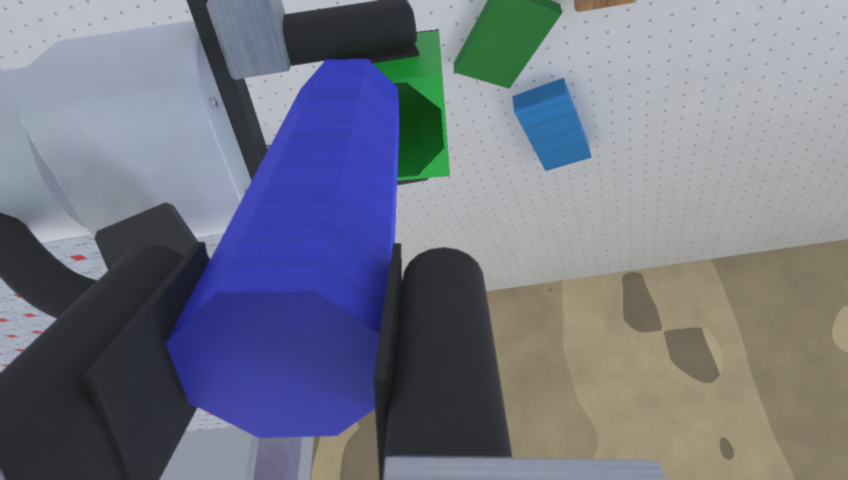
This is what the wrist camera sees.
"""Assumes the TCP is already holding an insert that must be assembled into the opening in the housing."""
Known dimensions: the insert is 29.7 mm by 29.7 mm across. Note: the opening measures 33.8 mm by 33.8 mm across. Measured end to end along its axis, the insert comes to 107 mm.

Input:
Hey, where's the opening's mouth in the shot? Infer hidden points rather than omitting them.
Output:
(391, 133)
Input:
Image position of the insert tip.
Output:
(350, 107)
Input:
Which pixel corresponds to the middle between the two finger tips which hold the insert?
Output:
(306, 298)
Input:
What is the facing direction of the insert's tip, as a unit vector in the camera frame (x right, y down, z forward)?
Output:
[-0.03, -0.56, 0.83]
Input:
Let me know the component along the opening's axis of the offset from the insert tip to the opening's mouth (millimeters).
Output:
2.3 mm
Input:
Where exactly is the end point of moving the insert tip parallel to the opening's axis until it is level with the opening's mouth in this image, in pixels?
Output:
(351, 104)
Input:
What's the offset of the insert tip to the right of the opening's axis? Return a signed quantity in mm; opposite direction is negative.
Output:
-13.9
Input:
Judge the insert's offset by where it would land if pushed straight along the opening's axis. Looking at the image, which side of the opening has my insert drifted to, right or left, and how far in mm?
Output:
Left, 13.9 mm
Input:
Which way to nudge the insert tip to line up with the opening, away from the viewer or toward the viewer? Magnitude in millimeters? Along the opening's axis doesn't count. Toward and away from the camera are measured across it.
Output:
Away, 7.3 mm
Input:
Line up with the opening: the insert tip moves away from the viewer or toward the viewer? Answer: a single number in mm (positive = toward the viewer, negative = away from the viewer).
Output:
-7.3
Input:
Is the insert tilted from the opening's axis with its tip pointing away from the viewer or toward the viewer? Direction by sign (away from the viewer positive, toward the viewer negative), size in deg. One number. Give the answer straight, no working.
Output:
5
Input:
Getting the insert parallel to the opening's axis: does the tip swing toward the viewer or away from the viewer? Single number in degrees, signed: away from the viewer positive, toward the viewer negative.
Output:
-5
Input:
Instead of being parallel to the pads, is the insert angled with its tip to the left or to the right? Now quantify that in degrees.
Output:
Left, 2°
